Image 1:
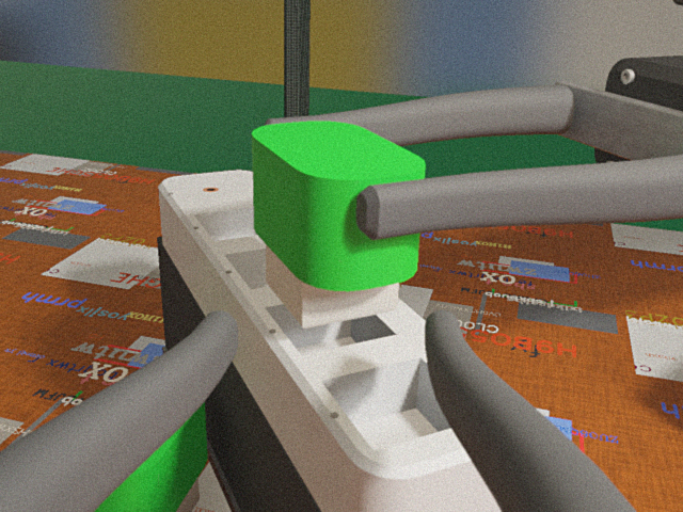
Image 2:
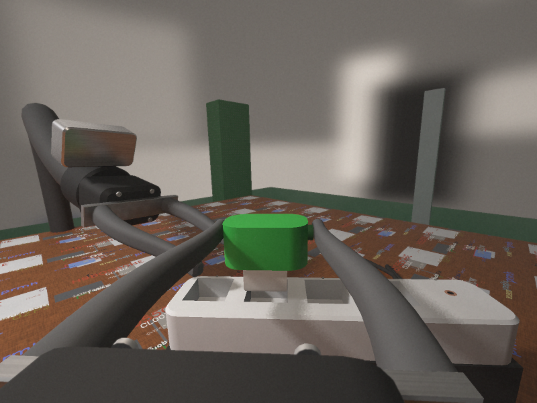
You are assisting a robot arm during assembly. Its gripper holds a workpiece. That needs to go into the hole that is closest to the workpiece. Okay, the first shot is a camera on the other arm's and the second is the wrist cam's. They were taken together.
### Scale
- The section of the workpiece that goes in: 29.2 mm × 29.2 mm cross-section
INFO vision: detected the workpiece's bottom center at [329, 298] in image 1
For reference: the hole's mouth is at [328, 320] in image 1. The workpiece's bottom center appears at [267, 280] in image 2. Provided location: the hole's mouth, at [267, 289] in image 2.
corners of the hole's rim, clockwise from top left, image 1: [264, 307], [352, 291], [397, 334], [301, 355]
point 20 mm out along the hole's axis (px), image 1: [330, 259]
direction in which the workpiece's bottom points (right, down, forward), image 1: [-0.03, 0.91, 0.40]
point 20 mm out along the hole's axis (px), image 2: [266, 264]
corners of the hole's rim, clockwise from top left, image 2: [250, 278], [287, 279], [287, 302], [243, 301]
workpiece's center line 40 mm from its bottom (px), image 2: [265, 228]
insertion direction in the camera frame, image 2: [0.02, 0.98, 0.20]
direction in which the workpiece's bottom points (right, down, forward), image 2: [0.02, 0.98, 0.20]
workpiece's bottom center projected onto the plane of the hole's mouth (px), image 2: [267, 289]
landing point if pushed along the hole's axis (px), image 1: [328, 320]

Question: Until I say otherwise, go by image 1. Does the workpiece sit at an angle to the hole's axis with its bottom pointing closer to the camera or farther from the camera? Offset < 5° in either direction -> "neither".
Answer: neither

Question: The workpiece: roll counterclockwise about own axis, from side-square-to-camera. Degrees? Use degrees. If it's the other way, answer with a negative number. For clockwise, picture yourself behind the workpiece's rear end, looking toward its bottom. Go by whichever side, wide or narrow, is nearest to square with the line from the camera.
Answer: 25

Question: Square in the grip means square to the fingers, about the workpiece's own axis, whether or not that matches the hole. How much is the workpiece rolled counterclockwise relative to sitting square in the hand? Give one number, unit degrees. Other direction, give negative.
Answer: 0

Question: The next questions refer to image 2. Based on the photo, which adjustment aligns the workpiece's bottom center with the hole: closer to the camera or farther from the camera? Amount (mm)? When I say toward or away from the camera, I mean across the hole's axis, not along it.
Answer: 0.0 mm

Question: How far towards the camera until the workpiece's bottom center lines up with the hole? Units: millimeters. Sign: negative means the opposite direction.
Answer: 0.0

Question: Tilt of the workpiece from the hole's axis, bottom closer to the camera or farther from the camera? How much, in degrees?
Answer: 0°
